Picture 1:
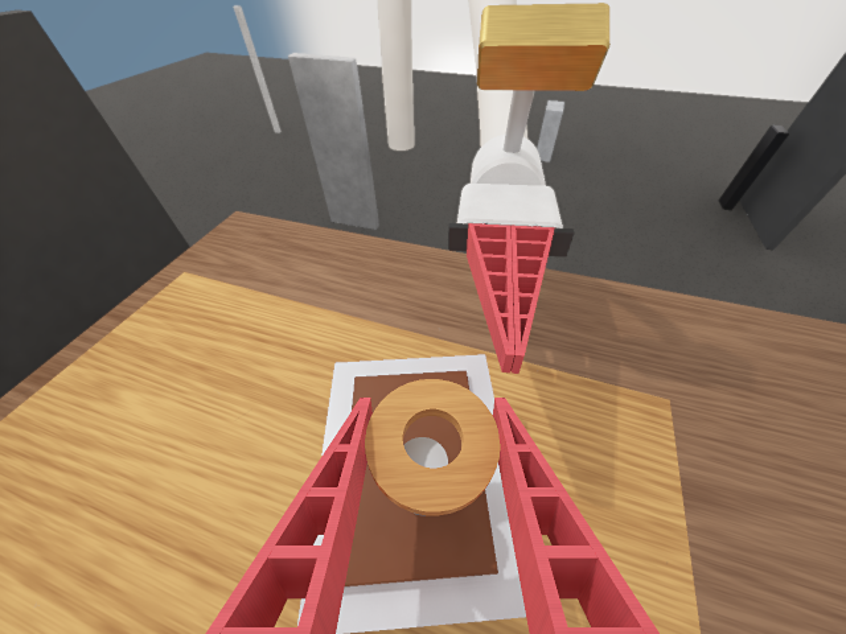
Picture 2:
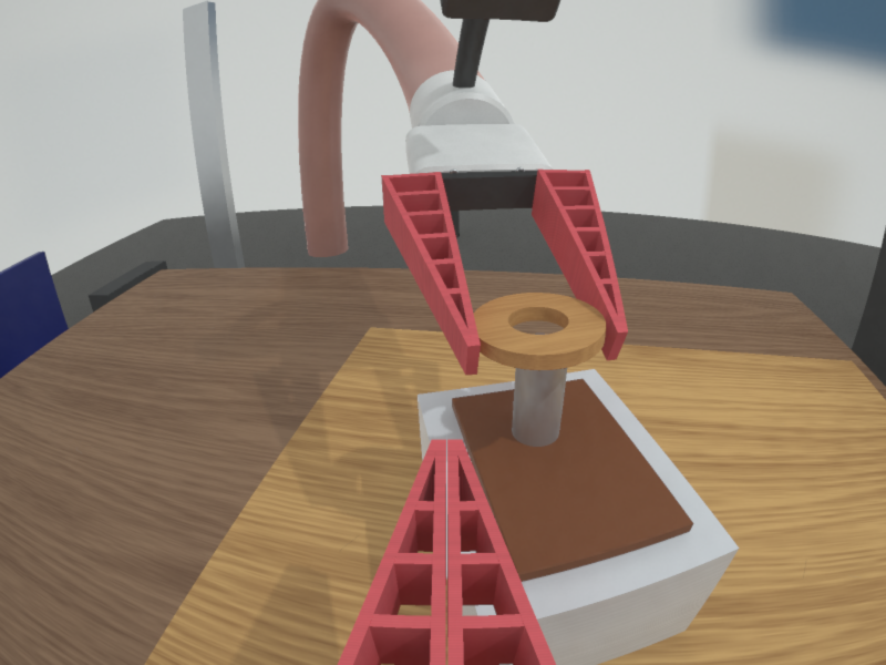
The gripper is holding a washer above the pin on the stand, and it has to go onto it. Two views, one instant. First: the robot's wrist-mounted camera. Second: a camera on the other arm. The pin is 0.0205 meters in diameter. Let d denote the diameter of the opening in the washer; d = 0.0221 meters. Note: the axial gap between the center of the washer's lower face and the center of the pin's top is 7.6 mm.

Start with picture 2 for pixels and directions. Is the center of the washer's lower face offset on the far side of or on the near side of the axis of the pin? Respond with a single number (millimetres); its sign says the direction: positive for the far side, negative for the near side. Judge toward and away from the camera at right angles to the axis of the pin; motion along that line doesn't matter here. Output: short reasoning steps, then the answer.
Picture 2: lower end at [537, 334], pin at [543, 345]
Picture 1: lower end at [432, 443], pin at [421, 463]
Let g be the gap along the axis, d the offset away from picture 2's camera, and s the offset to the right in picture 2
s ≈ -2.3 mm
In picture 2 it looks 3.9 mm out along the axis: 0.88 g + 0.48 d = 3.9
In picture 1 it looks 6.6 mm out along the axis: 0.31 g - 0.86 d + 0.4 s = 6.6
Solving: g = 7.7 mm, d = -6.0 mm
Answer: -6.0
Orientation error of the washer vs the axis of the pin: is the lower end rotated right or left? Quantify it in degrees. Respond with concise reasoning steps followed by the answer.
Lower end at [537, 334]
10 mm back along its center line: [538, 309]
If it were straight, that would be at [539, 309]
The difference has a component of 1.0 px left
At about 2.8 px/mm, that's 1.0 / 2.8 = 0.4 mm
Its top leans asin(0.4 / 10) = 2° that way, so its lower end points right
Answer: Right, 2°
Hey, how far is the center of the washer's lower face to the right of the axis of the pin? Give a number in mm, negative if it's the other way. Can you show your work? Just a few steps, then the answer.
Lower end at [537, 334], pin at [543, 345]
Gap along the axis ≈ 7.6 mm
Pushed straight on, it lands at [536, 352]
Its miss has a component of 6.0 px left
Scale that way ≈ 2.63 px/mm
Offset = 6.0 / 2.63 = 2.3 mm
Answer: -2.3
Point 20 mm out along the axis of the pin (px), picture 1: [420, 443]
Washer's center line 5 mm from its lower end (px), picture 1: [432, 437]
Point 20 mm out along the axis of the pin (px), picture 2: [546, 297]
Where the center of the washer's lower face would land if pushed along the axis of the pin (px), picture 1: [432, 450]
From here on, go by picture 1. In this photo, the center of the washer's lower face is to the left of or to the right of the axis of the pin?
Right
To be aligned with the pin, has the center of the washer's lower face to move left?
Yes
